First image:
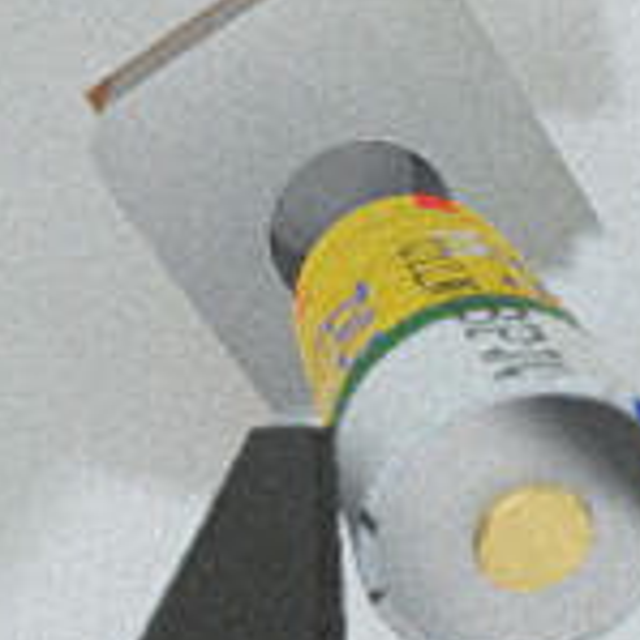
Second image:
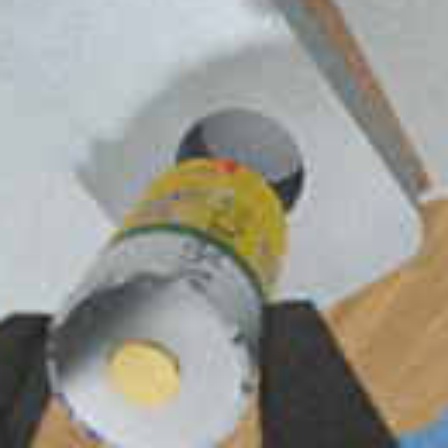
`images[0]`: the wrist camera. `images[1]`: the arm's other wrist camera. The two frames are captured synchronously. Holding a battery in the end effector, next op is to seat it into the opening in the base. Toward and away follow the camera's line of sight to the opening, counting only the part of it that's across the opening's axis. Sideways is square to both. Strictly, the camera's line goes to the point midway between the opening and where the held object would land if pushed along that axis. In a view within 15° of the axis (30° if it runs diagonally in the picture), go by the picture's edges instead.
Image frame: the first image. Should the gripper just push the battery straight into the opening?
Yes. It's lined up and straight, so slide it straight in.
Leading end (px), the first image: (408, 304)
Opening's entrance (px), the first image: (364, 233)
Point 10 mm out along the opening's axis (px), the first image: (376, 253)
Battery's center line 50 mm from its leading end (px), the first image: (531, 534)
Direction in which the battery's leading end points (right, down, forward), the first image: [-0.09, -0.25, 0.96]
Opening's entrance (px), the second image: (238, 172)
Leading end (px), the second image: (212, 231)
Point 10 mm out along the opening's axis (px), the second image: (231, 188)
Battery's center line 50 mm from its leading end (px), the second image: (145, 371)
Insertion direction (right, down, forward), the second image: [0.04, -0.31, 0.95]
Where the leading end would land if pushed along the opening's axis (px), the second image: (238, 173)
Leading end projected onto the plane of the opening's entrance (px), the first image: (364, 232)
